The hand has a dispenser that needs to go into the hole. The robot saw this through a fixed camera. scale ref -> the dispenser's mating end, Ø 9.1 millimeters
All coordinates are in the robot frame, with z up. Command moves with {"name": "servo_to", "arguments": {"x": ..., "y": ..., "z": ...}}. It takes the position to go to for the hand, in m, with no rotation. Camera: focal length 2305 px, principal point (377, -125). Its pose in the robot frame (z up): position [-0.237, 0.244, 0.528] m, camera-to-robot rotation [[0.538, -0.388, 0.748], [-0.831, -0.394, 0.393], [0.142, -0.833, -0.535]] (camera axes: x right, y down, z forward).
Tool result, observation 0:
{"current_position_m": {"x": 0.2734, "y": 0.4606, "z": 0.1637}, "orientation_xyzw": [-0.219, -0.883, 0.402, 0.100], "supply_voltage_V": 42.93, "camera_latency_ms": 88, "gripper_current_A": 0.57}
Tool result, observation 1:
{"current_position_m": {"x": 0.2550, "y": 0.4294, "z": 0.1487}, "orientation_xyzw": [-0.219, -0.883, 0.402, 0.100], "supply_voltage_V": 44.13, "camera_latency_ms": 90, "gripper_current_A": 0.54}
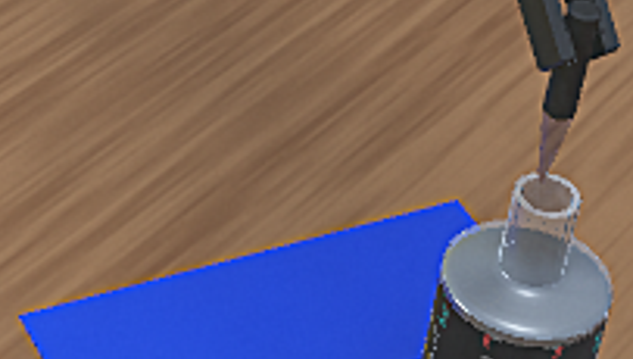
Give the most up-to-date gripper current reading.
0.54 A
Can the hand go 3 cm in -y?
{"name": "servo_to", "arguments": {"x": 0.2550, "y": 0.3994, "z": 0.1487}}
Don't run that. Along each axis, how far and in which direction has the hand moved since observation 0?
{"x": -0.0184, "y": -0.0312, "z": -0.0150}
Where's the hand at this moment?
{"x": 0.2550, "y": 0.4294, "z": 0.1487}
